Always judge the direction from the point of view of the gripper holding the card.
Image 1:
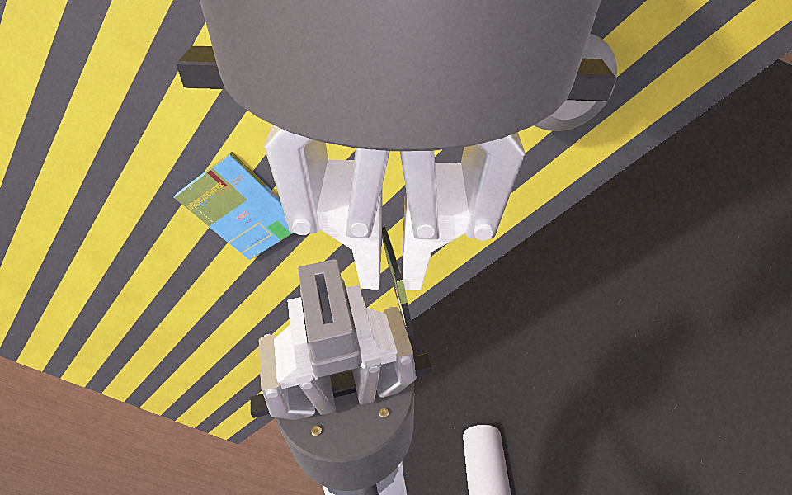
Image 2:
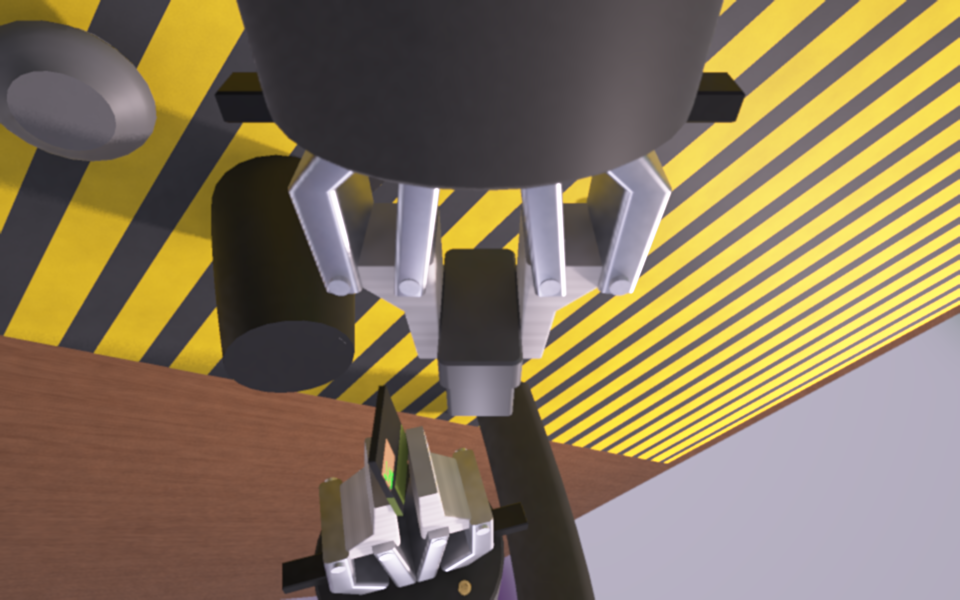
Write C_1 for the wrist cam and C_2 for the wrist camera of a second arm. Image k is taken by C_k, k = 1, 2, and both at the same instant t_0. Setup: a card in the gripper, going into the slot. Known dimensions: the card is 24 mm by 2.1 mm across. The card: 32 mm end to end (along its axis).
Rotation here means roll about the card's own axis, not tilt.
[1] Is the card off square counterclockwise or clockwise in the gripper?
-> Counterclockwise
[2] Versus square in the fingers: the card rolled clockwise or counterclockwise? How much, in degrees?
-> Counterclockwise, 15°
